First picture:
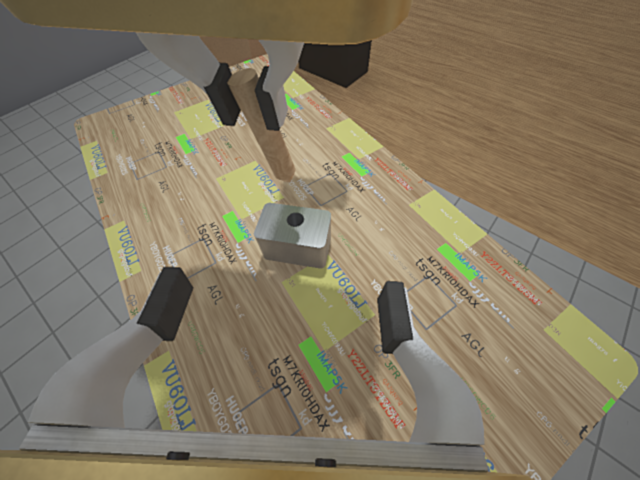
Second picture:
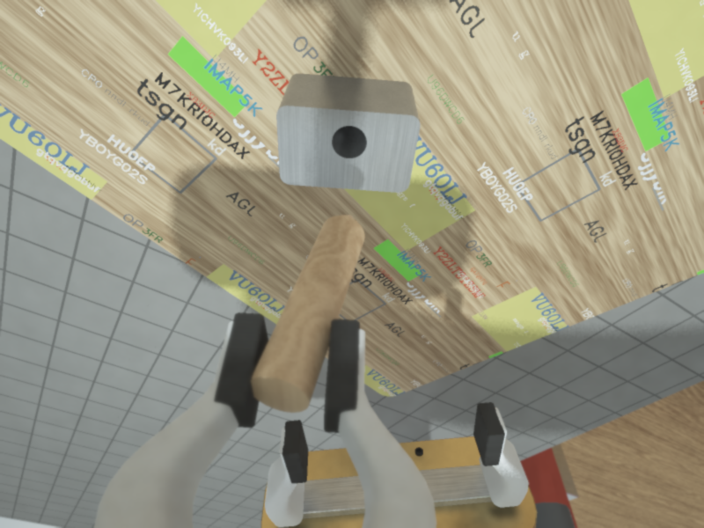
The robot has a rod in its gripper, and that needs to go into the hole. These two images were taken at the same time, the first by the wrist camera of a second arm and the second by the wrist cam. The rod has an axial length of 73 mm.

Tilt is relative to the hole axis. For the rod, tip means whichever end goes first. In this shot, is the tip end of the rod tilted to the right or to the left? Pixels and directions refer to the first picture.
It's tilted to the right.

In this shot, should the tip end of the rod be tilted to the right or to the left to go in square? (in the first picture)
It should be tilted to the left.

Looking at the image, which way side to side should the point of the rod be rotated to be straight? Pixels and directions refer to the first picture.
Left

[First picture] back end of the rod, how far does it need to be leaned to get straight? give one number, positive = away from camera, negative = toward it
-4°

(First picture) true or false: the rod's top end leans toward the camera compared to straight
false

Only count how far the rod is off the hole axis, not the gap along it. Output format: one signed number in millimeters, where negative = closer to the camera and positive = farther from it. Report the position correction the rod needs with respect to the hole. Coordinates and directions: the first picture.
4.1

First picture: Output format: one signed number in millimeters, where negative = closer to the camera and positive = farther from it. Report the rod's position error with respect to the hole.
-4.1
